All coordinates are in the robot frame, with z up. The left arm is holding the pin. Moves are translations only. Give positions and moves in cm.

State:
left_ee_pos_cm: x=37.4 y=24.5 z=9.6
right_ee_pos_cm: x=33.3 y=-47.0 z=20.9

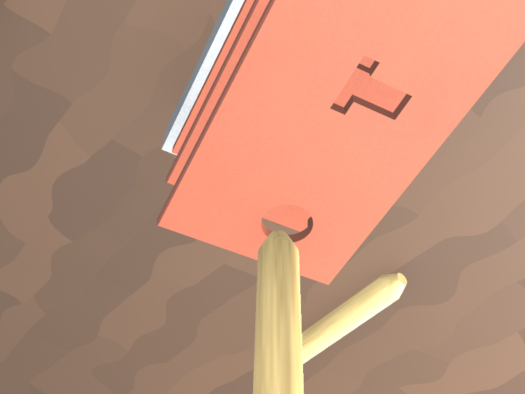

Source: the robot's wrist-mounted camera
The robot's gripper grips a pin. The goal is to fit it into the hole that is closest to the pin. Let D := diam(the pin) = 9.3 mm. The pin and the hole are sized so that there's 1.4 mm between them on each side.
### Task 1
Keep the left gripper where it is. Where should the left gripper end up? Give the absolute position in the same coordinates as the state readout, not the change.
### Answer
x=37.4 y=24.5 z=9.6
